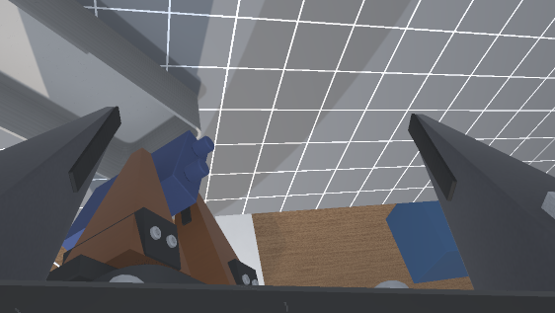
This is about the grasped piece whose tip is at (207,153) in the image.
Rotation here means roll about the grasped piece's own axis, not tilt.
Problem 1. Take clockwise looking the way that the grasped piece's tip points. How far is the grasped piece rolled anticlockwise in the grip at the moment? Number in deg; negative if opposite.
25
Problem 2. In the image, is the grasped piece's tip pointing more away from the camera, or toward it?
toward
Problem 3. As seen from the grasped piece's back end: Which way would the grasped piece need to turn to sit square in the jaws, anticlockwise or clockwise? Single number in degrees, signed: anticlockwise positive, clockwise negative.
-25
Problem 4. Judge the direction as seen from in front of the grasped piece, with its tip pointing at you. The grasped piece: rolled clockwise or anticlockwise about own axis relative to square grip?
clockwise
